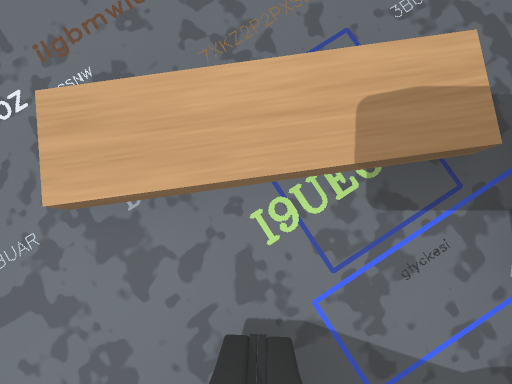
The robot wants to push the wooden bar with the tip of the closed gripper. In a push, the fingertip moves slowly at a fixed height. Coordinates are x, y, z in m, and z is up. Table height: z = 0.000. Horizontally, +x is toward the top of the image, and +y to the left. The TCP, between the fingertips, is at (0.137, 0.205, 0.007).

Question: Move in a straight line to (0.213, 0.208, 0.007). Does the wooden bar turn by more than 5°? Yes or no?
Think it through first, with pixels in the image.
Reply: The push goes from (257, 349) to (250, 90).
In the image, it goes mostly up.
The center of mass is at (263, 123).
The push's line passes left of the center of mass.
Pushing up, left of the center of mass, turns it clockwise.
Answer: Yes

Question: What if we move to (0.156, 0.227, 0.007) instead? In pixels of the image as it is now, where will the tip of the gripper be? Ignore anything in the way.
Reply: (182, 280)

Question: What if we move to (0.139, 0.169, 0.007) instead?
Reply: (387, 342)
